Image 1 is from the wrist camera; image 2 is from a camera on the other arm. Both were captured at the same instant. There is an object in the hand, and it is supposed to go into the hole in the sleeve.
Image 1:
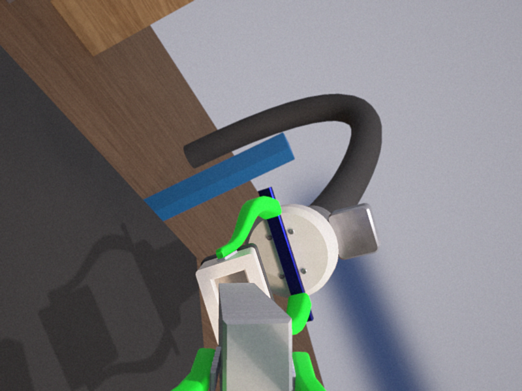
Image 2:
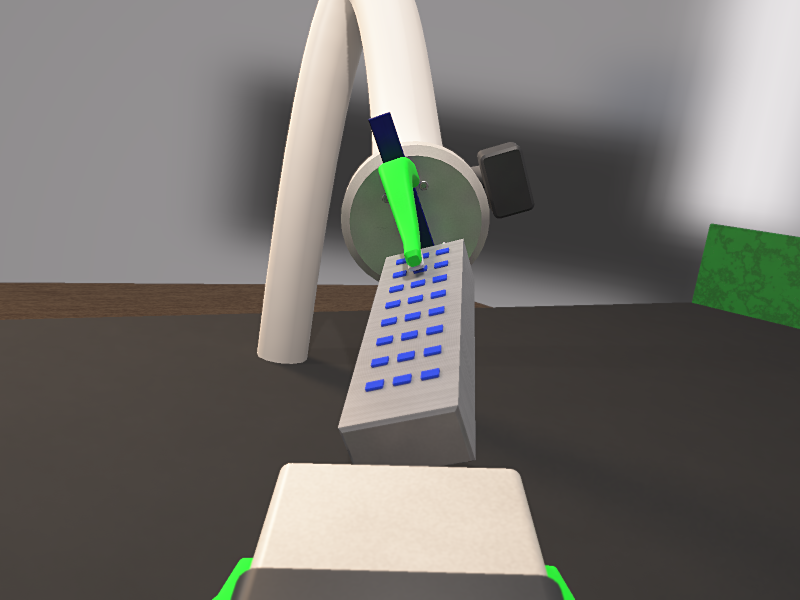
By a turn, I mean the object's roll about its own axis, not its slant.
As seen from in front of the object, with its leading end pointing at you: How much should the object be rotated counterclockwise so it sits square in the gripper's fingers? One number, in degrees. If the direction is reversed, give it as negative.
3
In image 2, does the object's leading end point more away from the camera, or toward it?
Toward
